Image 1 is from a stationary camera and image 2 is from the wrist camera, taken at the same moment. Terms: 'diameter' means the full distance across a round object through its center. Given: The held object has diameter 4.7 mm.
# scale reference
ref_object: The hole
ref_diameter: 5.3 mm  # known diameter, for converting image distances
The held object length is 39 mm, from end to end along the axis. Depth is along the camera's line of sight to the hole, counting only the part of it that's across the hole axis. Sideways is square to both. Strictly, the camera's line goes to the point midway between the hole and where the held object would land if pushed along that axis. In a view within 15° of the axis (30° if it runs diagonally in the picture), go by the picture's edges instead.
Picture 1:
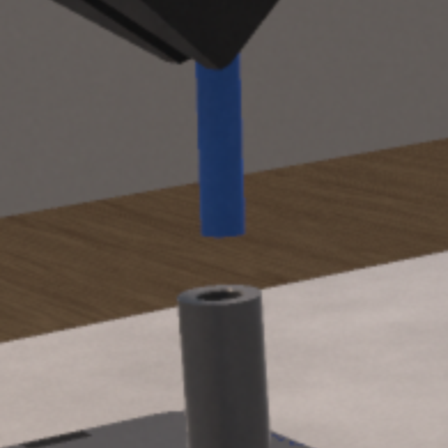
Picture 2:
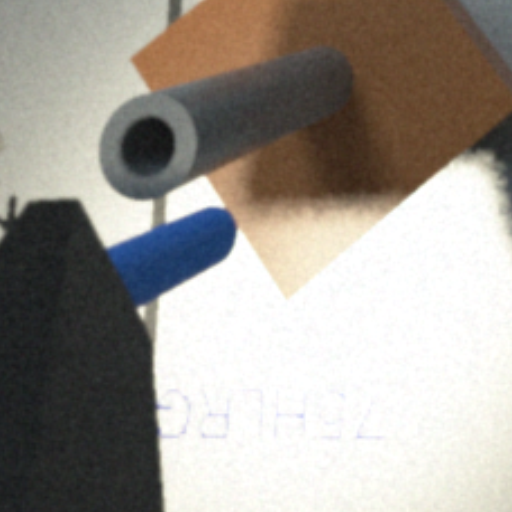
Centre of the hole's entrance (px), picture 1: [219, 294]
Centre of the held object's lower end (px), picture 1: [222, 233]
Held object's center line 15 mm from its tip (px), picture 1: [218, 93]
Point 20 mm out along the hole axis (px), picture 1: [207, 120]
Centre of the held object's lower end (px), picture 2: [210, 236]
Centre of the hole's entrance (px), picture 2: [147, 146]
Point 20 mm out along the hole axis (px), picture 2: [10, 198]
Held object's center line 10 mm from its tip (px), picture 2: [147, 266]
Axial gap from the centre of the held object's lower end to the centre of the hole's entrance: 9.5 mm
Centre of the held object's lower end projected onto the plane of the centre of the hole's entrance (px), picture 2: [257, 207]
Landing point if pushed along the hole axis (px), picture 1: [228, 320]
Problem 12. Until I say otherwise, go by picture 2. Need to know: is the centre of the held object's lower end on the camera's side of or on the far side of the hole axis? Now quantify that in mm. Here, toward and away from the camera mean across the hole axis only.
Camera's side, 7.9 mm
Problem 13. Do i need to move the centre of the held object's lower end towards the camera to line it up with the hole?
No
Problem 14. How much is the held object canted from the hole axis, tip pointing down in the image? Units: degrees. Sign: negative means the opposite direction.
3
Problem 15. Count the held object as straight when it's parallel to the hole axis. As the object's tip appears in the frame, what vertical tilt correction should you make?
Tip tilted up
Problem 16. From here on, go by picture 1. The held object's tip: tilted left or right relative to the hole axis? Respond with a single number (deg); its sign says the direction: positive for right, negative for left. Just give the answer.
-2
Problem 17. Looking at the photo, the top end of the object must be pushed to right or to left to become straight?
left
